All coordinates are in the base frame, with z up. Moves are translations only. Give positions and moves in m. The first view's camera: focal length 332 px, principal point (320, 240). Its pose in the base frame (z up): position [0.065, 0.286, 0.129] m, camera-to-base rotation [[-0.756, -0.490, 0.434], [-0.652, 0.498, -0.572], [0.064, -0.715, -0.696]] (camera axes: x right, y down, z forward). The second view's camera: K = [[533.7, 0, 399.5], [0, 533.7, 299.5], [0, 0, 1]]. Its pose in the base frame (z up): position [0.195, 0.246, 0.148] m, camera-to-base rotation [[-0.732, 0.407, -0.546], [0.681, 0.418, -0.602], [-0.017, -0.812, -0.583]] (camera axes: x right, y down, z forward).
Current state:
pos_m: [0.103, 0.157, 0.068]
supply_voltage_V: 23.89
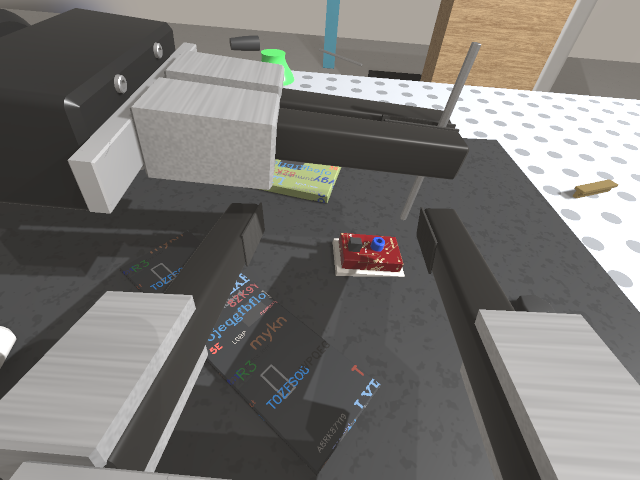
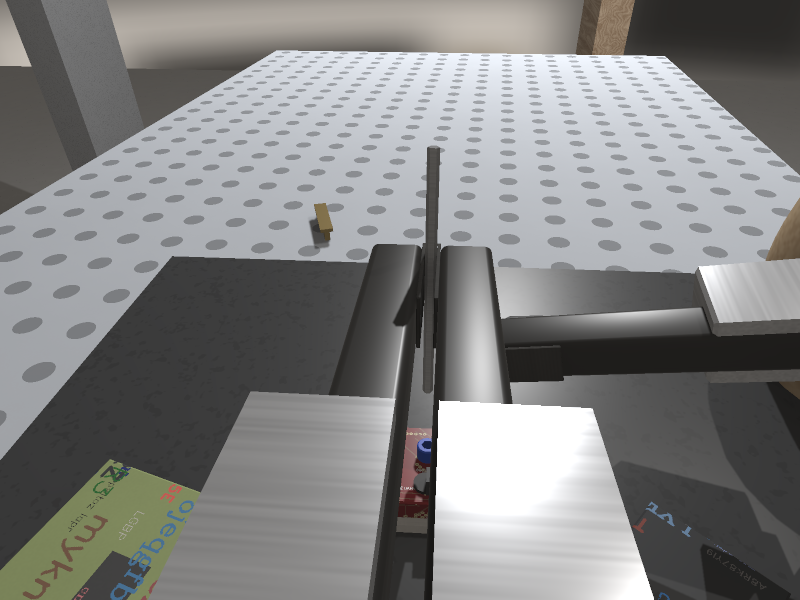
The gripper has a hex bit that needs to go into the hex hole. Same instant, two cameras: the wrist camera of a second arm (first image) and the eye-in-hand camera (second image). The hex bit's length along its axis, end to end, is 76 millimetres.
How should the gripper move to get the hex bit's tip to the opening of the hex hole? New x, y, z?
[0.109, 0.163, 0.053]
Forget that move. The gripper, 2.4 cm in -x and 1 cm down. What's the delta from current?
[-0.024, 0.000, -0.010]
